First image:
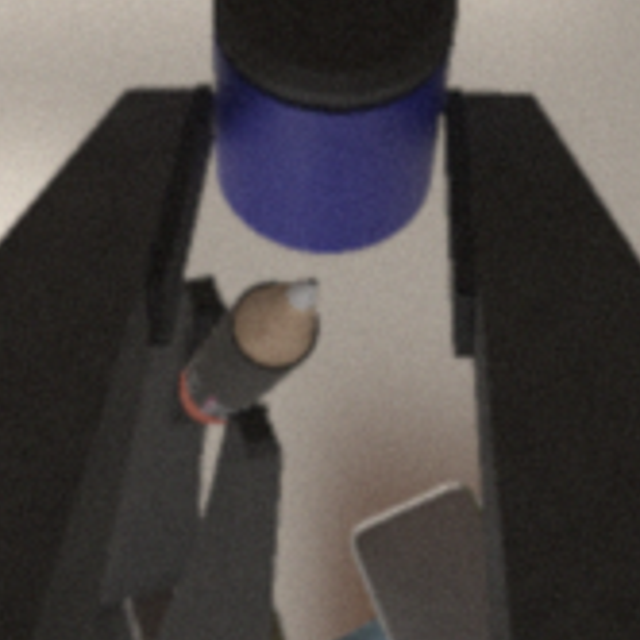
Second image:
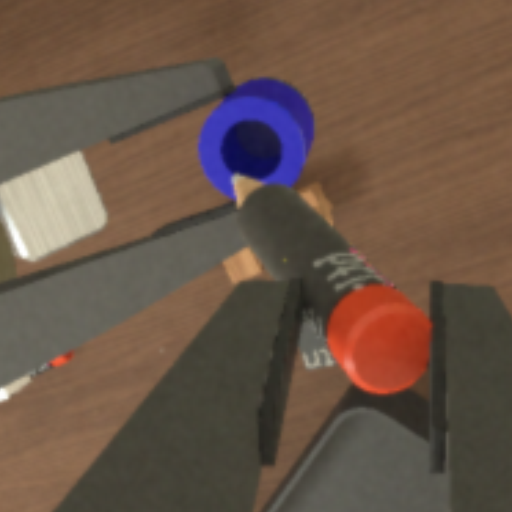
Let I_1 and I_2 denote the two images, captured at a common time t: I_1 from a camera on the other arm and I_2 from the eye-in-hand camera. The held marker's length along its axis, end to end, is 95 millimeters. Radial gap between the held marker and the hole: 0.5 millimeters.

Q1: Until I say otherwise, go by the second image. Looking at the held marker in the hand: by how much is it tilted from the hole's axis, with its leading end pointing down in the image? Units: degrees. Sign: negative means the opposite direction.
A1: -1
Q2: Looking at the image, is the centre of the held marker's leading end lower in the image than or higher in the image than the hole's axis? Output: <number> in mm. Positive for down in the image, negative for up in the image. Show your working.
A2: Leading end at [235, 177], hole at [251, 150]
Gap along the axis ≈ 25.6 mm
Pushed straight in, it lands at [251, 151]
Its miss has a component of 0.9 px down in the image
Scale that way ≈ 4.22 px/mm
Offset = 0.9 / 4.22 = 0.2 mm
So: 0.2
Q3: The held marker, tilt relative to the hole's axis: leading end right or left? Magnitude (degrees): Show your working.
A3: Leading end at [235, 177]
50 mm back along its center line: [301, 250]
If it were straight, that would be at [193, 246]
The difference has a component of 105.3 px right
At about 5.73 px/mm, that's 105.3 / 5.73 = 18.4 mm
Its back end leans asin(18.4 / 50) = 22° that way, so its leading end points left
So: 22° left
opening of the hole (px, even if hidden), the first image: [323, 165]
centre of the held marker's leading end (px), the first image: [313, 282]
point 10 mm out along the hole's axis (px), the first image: [320, 214]
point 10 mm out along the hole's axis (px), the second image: [245, 160]
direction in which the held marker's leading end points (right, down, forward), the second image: [-0.27, -0.38, 0.89]
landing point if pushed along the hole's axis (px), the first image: [321, 165]
